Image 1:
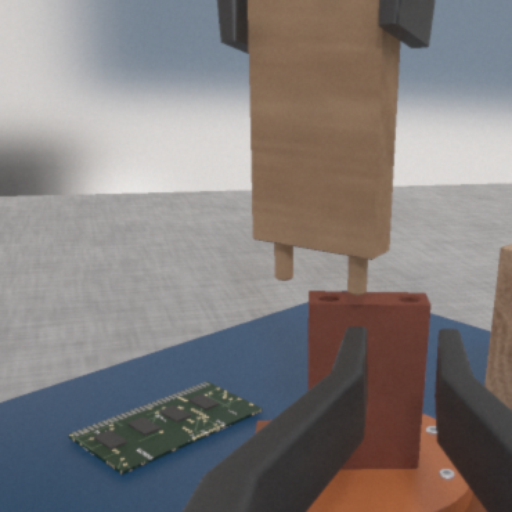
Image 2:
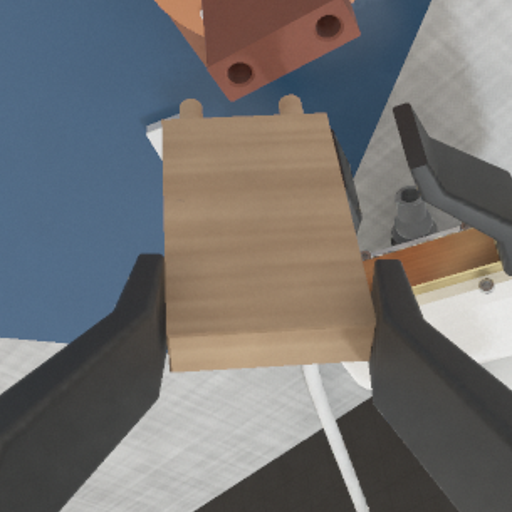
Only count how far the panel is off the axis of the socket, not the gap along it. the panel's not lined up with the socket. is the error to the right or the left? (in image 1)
to the left
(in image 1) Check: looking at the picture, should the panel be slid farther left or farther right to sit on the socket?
Farther right
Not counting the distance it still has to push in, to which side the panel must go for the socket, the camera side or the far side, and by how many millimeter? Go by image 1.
To the far side, 4.7 mm.
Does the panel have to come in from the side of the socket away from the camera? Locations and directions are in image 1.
No
